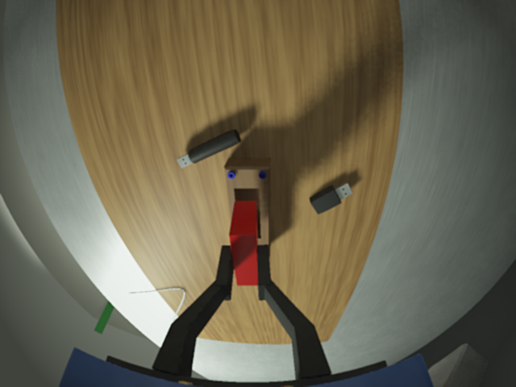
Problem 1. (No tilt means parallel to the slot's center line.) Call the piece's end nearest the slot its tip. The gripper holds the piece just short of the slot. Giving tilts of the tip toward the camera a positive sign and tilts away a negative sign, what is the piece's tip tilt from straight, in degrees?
-5°
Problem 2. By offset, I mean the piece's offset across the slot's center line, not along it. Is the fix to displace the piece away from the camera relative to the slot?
No
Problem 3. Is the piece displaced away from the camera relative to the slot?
Yes
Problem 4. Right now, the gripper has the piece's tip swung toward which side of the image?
Left
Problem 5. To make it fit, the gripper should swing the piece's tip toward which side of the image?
Right
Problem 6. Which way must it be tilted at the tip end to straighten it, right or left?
right
